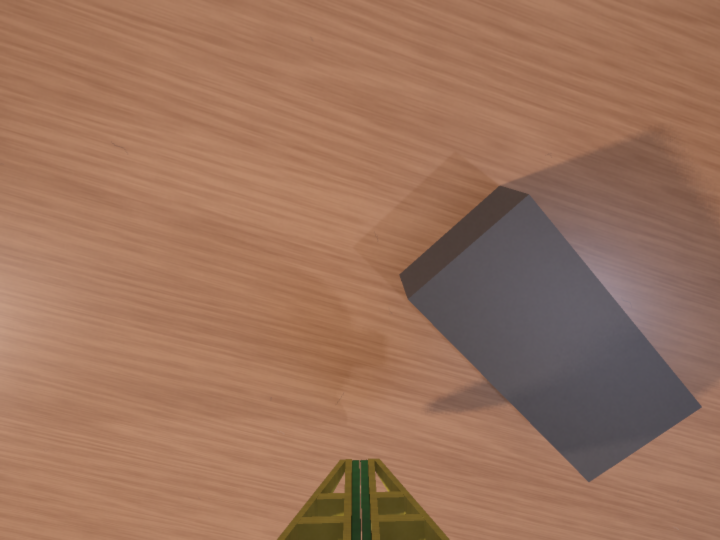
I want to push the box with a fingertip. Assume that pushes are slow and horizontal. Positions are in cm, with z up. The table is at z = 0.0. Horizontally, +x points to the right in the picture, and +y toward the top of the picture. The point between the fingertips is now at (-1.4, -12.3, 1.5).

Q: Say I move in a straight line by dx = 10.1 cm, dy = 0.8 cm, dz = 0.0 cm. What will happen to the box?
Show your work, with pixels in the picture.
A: The push goes from (359, 464) to (679, 440).
In the picture, it goes mostly right.
The center of mass is at (545, 338). Projected to the push's height, it's at (552, 345).
The push's line passes below the center of mass.
Pushing right, below the center of mass, turns it counterclockwise.
Answer: It slides, and turns counterclockwise by about 20° (seen from above).

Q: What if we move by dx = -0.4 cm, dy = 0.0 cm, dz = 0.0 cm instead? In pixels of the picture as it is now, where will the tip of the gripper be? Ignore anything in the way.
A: (346, 464)

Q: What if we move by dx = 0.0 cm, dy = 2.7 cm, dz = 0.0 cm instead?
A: (359, 389)

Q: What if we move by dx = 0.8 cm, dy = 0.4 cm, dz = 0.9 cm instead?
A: (388, 475)
